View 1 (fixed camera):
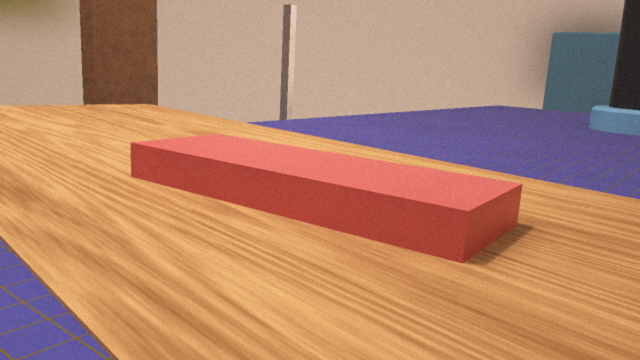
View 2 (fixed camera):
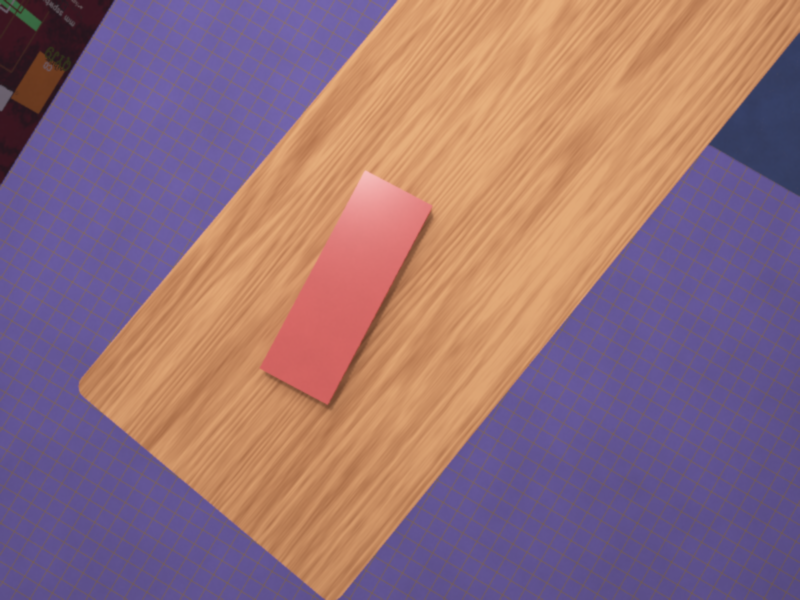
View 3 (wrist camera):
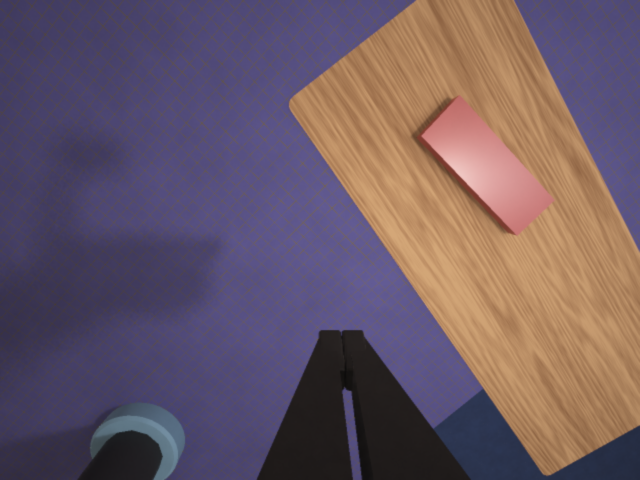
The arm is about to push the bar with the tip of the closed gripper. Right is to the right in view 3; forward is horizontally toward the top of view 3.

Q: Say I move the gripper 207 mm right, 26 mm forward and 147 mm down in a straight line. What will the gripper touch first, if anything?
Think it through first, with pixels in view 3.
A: Path of the gripper's tip: [340, 339] to [566, 217]
Height above the table: 180 mm to 33 mm
Nothing is in the way.
Answer: Nothing
